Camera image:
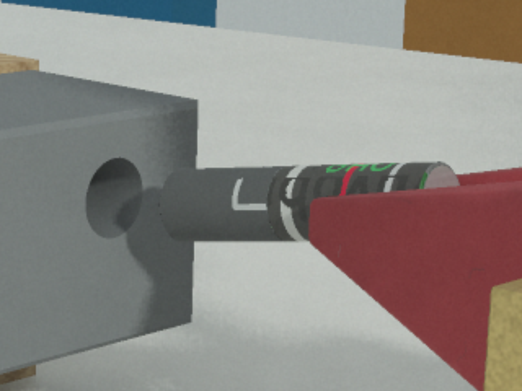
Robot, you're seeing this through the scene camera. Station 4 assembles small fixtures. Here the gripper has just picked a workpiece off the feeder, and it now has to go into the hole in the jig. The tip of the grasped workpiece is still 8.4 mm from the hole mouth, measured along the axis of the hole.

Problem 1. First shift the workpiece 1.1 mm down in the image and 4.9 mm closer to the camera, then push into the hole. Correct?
No. Tilt the workpiece's back end 10.4 deg down in the image, pivoting on its leading end. Then make that move, and guide it straight in.
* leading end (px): (181,205)
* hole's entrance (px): (114,198)
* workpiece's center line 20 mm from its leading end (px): (293,203)
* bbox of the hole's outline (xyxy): [85, 157, 142, 238]
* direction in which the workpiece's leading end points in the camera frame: [-0.79, -0.01, 0.61]
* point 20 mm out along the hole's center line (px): (219,222)
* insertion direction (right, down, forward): [-0.76, -0.19, 0.62]
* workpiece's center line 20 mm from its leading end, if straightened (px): (289,229)
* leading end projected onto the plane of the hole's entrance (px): (138,196)
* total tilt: 10.4 deg
